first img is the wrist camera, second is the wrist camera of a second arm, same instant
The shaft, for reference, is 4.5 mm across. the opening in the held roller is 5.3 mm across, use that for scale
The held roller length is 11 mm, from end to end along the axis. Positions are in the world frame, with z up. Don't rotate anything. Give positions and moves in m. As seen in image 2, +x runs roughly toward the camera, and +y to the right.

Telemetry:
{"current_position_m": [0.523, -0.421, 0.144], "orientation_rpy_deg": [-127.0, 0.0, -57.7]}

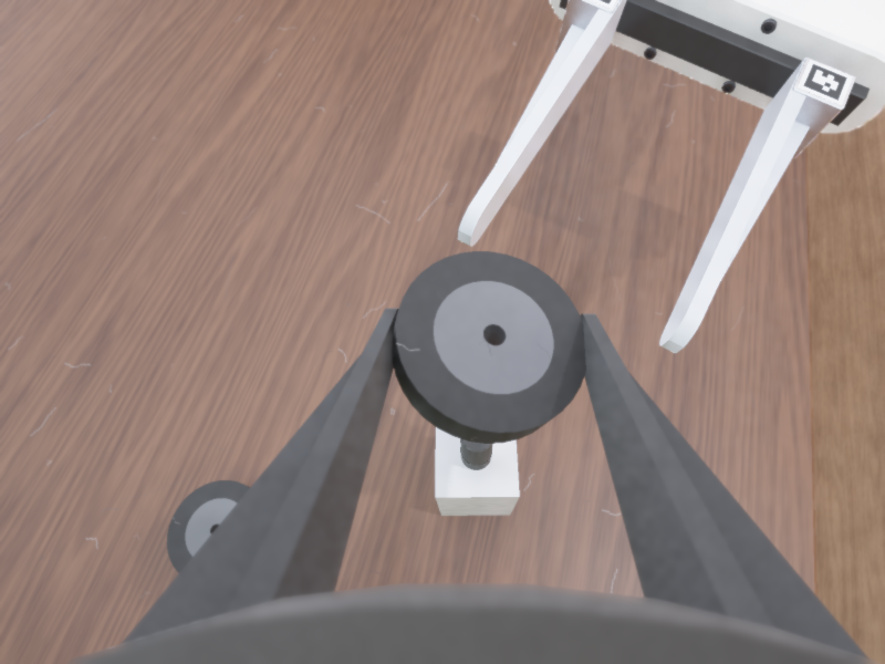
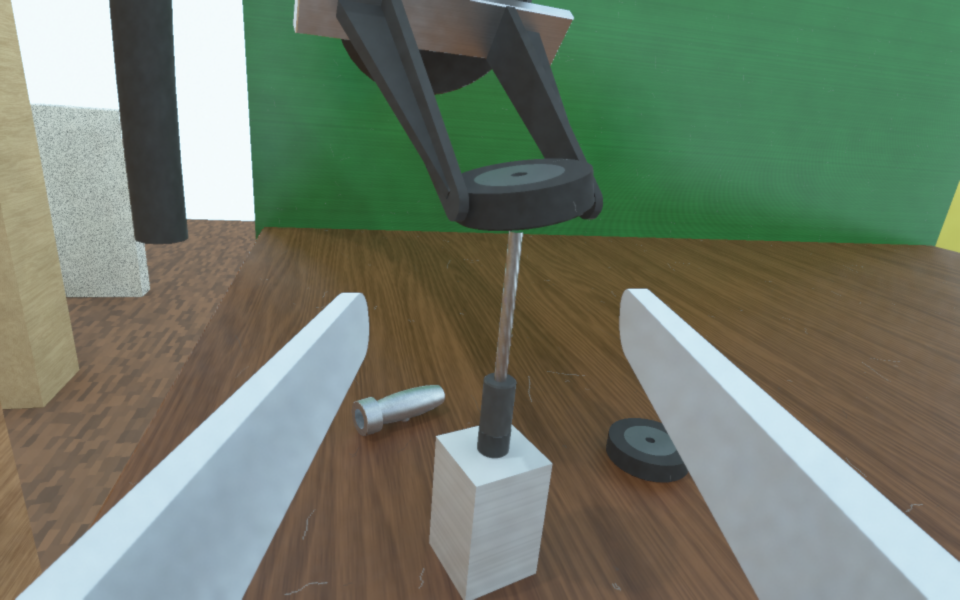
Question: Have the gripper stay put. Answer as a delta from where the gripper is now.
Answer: [0.000, 0.000, 0.000]
